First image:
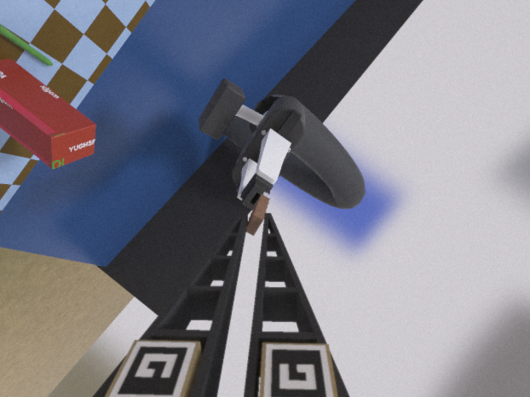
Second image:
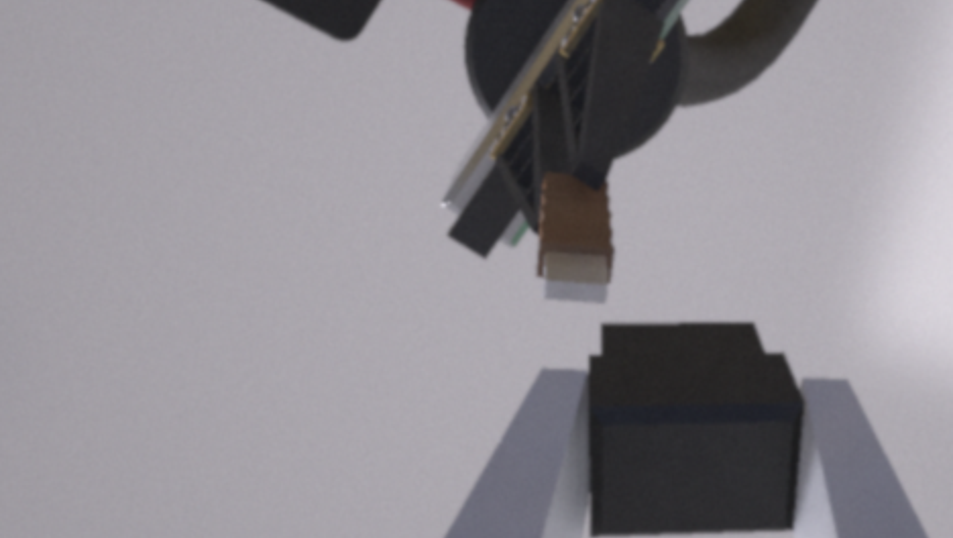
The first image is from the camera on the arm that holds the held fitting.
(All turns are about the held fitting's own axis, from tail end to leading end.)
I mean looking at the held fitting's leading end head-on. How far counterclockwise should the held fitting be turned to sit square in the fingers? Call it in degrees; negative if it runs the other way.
-29
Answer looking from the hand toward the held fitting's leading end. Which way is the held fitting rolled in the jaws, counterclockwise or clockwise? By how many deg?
Clockwise, 29 deg
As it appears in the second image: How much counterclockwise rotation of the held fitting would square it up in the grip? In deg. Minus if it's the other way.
-29
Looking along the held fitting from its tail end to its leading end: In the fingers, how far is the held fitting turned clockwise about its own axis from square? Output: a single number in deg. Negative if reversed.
29
